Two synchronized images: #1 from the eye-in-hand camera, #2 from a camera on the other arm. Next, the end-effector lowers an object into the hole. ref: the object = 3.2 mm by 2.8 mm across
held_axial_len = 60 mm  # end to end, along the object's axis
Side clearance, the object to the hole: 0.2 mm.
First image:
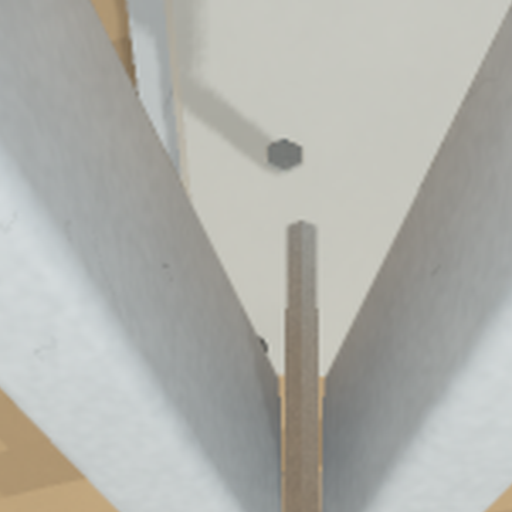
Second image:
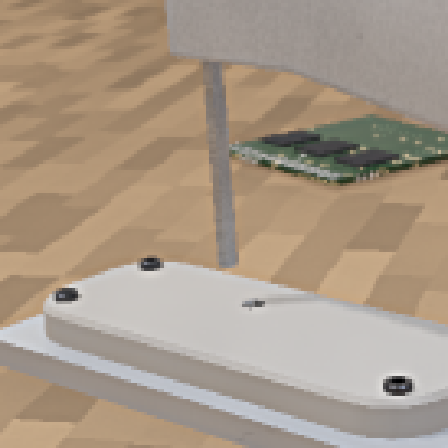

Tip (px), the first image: (301, 231)
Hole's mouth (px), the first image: (284, 156)
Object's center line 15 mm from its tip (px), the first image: (301, 362)
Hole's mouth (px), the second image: (252, 303)
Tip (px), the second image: (228, 265)
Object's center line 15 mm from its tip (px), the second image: (221, 170)
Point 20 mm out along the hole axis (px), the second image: (246, 176)
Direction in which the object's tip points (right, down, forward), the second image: [0.07, 0.94, 0.33]
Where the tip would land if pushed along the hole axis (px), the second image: (230, 303)
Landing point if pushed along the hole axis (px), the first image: (304, 181)
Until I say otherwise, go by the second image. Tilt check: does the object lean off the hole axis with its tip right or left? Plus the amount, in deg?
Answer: Right, 1°
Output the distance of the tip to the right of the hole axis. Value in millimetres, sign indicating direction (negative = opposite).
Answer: -3
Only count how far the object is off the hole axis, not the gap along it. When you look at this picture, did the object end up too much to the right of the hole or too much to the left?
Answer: left
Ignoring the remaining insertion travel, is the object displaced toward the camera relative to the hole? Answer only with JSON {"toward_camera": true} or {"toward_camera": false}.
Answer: {"toward_camera": false}
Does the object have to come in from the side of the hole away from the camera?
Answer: Yes
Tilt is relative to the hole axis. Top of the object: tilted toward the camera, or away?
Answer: Toward
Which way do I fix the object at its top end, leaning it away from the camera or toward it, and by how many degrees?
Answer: Away from the camera, 2°
